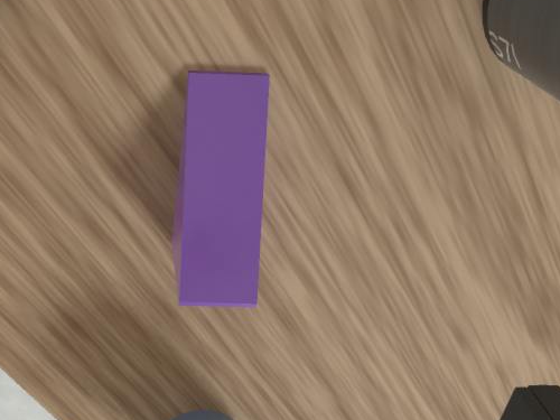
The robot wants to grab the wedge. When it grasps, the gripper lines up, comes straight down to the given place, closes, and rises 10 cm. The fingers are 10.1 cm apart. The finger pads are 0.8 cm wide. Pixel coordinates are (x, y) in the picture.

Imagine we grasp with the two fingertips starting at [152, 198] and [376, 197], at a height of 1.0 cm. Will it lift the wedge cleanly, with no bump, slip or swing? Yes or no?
Yes
